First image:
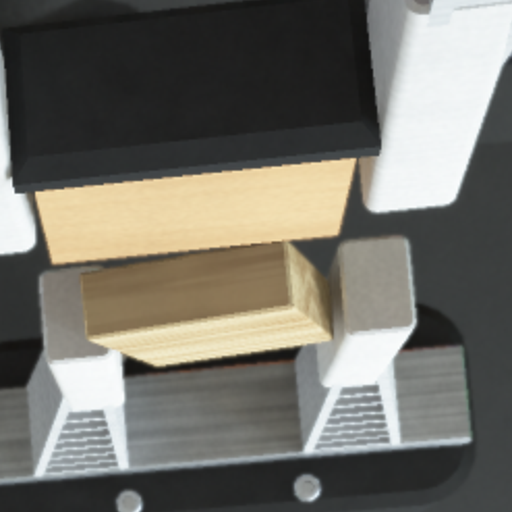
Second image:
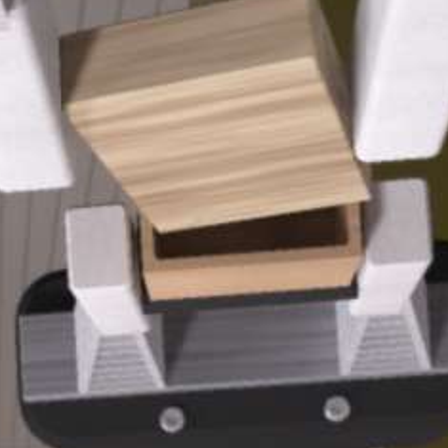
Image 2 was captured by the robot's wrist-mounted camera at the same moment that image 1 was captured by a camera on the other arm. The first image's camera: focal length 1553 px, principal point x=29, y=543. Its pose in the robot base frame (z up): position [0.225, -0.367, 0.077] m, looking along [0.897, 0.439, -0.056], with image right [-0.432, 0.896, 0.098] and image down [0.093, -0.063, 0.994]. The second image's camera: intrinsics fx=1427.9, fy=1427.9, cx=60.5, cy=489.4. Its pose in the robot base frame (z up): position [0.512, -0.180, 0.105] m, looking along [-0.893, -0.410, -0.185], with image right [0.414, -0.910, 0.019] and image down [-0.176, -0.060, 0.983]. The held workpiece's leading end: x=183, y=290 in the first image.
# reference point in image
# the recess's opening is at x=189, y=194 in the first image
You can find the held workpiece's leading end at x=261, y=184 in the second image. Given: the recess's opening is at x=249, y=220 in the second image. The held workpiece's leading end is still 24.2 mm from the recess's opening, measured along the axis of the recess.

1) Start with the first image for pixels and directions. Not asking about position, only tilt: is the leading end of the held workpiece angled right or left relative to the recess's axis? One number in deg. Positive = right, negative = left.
-13

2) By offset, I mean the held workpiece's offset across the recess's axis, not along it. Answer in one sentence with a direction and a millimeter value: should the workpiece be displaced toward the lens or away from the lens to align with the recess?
It should be displaced 1.7 mm away from the lens.

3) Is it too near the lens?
Yes

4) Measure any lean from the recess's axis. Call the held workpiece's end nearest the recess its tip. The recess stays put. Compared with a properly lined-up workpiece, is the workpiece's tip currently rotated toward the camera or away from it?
The tip is rotated 11° toward the camera.

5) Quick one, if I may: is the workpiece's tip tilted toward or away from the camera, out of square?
Toward

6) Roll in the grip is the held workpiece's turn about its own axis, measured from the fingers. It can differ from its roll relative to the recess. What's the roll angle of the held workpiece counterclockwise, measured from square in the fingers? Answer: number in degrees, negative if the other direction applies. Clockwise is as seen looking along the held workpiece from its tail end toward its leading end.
-1

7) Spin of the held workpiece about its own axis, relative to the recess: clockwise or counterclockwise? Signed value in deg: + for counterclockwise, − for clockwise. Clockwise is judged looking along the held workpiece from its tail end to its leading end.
0
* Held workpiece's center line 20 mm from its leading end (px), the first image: x=219, y=311
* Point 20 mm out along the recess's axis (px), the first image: x=190, y=263
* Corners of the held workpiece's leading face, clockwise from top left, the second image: x=160, y=173, x=365, y=137, x=369, y=197, x=162, y=230
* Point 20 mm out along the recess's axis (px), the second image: x=252, y=181
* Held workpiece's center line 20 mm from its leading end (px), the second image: x=218, y=109
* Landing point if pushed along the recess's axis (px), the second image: x=256, y=232
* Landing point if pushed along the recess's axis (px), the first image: x=181, y=210

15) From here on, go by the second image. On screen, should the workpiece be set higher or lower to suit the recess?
higher
